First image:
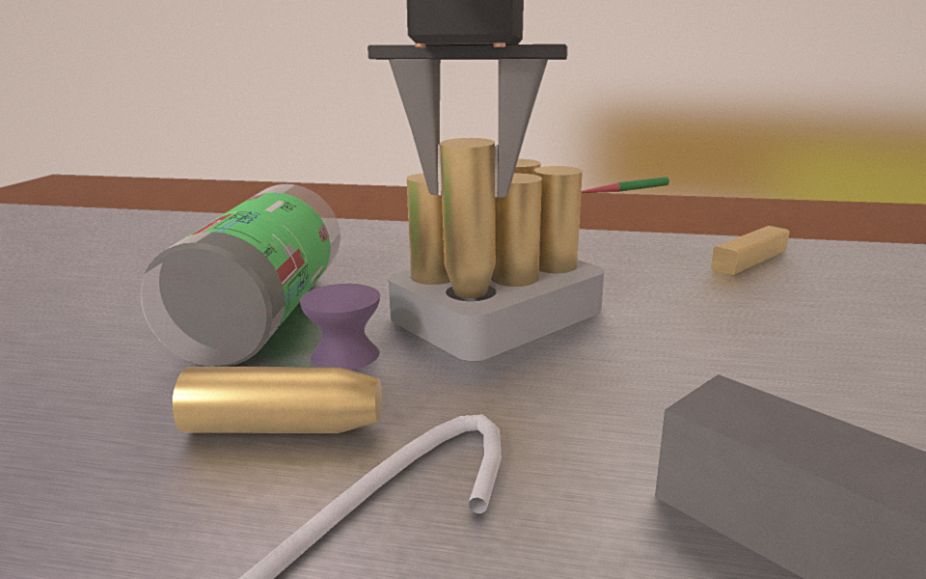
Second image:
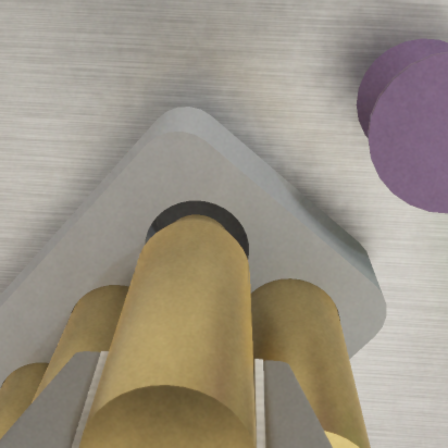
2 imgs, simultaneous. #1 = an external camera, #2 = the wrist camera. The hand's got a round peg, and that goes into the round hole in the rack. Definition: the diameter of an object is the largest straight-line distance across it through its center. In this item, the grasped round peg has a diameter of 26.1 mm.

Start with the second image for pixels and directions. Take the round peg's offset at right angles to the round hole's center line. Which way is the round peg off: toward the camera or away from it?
Toward the camera, 1.0 mm.
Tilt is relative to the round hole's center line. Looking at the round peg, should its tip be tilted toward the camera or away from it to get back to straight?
toward
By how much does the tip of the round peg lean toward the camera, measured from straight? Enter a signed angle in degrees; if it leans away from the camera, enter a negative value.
-2°
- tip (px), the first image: (470, 291)
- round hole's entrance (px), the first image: (471, 291)
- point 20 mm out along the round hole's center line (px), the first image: (470, 255)
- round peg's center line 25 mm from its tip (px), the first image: (469, 246)
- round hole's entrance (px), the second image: (196, 249)
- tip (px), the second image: (196, 246)
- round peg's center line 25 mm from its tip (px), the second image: (190, 294)
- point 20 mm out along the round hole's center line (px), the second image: (190, 288)
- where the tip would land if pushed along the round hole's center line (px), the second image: (196, 245)
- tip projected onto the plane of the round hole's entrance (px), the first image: (470, 292)
